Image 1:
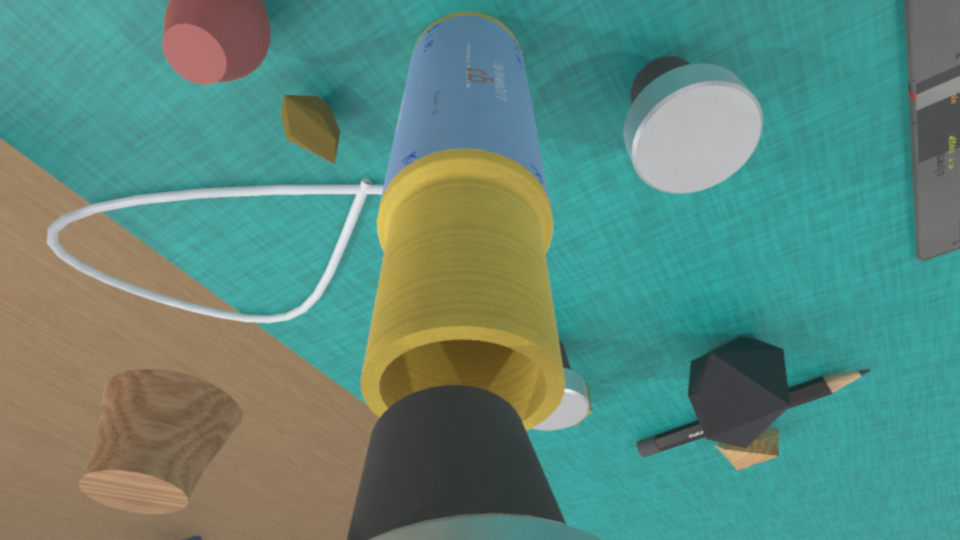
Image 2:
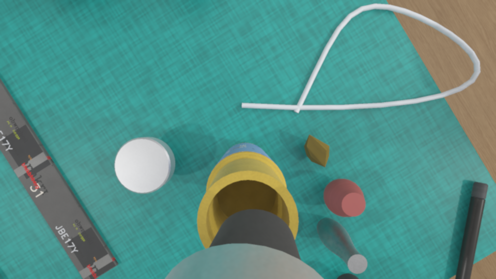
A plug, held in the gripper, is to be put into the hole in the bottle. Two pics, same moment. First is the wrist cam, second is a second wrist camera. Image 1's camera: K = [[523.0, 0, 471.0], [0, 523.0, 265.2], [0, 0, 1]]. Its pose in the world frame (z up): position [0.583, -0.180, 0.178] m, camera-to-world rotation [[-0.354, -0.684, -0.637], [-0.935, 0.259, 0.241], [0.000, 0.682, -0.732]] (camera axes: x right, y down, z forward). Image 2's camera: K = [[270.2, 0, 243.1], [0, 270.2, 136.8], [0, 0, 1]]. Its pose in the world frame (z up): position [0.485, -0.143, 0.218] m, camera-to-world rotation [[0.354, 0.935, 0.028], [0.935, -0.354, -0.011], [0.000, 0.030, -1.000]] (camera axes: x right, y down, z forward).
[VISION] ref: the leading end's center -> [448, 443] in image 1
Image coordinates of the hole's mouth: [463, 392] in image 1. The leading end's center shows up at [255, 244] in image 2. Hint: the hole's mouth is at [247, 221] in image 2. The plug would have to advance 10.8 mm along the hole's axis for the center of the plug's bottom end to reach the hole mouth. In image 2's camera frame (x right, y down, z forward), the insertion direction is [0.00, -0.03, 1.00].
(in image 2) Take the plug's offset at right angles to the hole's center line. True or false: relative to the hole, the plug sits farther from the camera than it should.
True
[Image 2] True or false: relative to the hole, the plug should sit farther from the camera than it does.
False
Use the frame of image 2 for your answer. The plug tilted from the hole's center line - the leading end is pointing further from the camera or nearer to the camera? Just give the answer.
nearer
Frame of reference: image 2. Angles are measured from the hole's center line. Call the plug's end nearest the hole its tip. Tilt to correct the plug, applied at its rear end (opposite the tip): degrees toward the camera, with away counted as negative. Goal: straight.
13°
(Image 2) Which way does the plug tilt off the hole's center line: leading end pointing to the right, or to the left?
right
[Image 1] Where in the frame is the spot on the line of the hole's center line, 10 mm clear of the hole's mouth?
[462, 449]
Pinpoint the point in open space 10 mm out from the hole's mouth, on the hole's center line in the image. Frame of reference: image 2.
[248, 232]
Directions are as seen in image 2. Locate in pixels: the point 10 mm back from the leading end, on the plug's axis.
[252, 269]
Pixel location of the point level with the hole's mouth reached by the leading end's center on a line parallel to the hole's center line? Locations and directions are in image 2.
[253, 230]
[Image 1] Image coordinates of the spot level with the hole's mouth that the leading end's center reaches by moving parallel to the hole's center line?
[450, 381]
